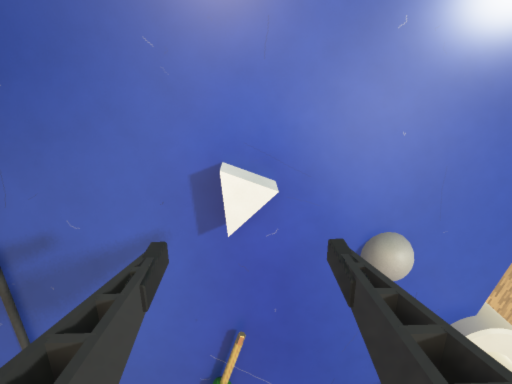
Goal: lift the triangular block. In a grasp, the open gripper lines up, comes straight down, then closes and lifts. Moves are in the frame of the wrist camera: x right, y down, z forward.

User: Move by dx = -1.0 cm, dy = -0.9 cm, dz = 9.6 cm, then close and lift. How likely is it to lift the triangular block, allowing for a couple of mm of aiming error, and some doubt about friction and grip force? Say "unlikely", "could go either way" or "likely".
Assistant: could go either way

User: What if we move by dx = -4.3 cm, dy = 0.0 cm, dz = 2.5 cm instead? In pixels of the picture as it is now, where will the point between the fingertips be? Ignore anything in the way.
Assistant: (169, 242)

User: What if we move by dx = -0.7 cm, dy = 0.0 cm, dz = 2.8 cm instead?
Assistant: (236, 241)
